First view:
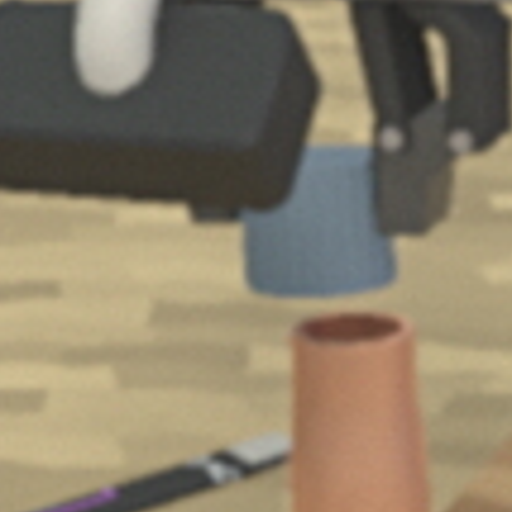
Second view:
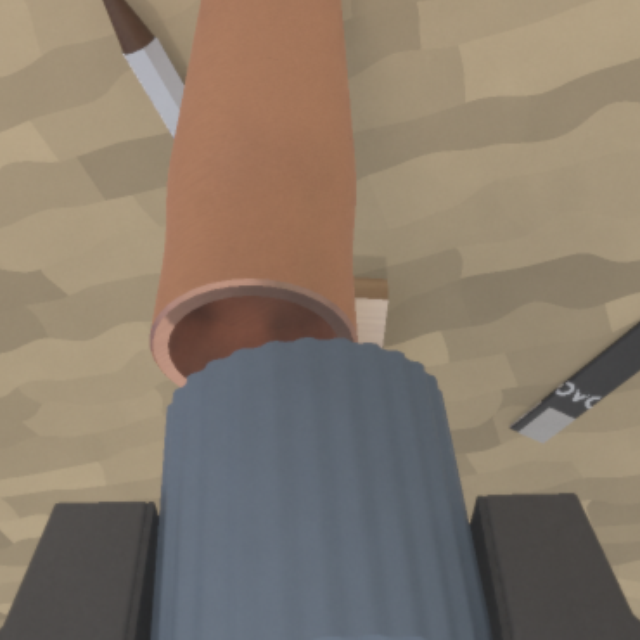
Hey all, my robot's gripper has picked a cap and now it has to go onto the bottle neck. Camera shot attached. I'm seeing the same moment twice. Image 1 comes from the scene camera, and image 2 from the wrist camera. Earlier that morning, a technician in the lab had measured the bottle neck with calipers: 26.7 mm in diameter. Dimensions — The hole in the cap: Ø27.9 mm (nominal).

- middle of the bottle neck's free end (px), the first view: [352, 327]
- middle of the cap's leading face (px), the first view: [321, 283]
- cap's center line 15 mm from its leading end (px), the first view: [316, 215]
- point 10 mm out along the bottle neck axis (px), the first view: [350, 283]
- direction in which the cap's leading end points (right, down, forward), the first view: [0.09, 0.99, 0.10]
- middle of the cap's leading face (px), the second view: [305, 415]
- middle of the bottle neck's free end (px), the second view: [254, 351]
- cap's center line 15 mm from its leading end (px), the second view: [314, 545]
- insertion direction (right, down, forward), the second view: [-0.01, -0.68, 0.74]
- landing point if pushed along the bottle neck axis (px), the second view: [305, 350]
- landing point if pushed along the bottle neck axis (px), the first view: [323, 325]
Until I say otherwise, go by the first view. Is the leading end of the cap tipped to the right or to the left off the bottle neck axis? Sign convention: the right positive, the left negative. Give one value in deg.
2
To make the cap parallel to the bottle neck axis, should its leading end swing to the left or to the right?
left
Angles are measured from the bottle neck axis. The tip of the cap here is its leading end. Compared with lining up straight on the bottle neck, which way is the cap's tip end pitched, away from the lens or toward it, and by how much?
Toward the lens, 4°
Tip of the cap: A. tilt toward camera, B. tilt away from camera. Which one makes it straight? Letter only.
B
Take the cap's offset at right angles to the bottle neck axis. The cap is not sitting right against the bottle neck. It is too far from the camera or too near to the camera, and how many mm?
Too far from the camera, by 2.2 mm.
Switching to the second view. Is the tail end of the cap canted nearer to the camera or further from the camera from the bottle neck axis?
further
